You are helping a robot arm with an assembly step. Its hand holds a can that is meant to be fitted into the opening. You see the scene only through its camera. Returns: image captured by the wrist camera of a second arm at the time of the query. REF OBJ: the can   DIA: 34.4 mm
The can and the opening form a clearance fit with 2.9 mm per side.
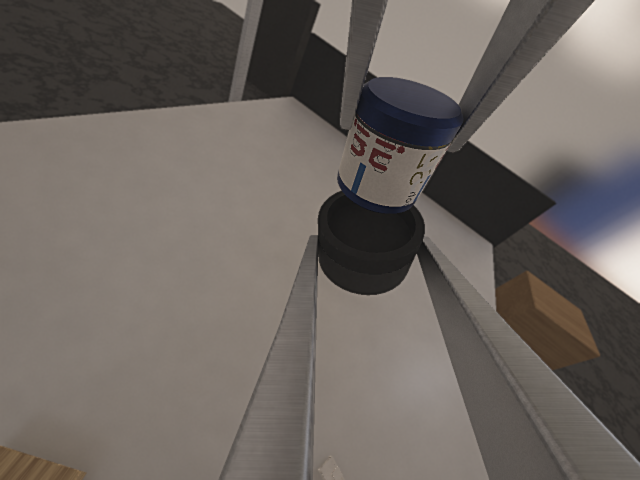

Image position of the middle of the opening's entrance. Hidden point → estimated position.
[370, 218]

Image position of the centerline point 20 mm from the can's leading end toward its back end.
[393, 145]

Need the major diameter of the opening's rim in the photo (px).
89

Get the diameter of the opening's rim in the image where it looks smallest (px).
61

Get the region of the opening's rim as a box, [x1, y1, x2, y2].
[327, 191, 415, 252]

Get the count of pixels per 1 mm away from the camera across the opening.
1.5

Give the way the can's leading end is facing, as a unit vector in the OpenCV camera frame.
[-0.17, 0.64, 0.75]

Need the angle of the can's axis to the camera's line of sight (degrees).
56

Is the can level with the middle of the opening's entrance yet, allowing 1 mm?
no

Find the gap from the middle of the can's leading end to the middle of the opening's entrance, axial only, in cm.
1.41

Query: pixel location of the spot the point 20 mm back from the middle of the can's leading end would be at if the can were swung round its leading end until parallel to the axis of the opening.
[384, 144]

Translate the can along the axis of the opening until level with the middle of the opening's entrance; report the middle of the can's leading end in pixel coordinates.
[370, 212]

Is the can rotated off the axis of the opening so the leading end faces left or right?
left

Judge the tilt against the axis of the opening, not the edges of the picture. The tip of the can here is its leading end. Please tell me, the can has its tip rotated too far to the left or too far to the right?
Too far to the left.

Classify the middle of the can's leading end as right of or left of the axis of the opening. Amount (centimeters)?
0.06 cm left

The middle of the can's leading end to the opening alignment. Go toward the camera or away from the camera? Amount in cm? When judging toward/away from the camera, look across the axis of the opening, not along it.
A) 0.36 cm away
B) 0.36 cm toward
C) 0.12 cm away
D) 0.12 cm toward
B

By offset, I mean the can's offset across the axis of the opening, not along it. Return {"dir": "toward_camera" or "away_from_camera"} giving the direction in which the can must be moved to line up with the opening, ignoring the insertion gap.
{"dir": "toward_camera"}
